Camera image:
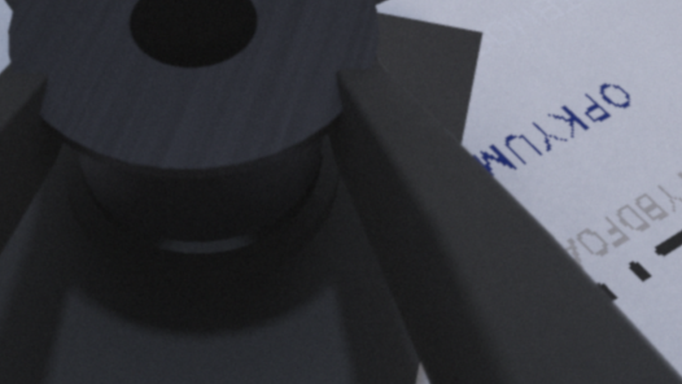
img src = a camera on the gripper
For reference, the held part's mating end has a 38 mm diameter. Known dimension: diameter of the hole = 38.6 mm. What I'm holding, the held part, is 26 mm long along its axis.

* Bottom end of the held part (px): [200, 139]
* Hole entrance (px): [201, 150]
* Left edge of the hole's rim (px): [81, 157]
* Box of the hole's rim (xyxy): [81, 62, 321, 252]
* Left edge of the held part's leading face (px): [79, 147]
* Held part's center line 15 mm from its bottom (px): [196, 75]
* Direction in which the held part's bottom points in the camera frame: [0.02, 0.68, 0.74]
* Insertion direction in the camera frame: [0.02, 0.68, 0.74]
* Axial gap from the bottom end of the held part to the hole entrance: 4 mm
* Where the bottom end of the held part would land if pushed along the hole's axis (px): [201, 156]
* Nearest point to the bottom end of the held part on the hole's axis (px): [200, 133]
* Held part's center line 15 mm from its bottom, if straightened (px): [196, 75]

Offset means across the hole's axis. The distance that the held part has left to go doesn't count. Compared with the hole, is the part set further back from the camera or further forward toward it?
Further forward

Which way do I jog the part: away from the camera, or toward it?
away

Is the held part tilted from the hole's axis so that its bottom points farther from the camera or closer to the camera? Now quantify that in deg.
0.0°
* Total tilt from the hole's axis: 0.0°
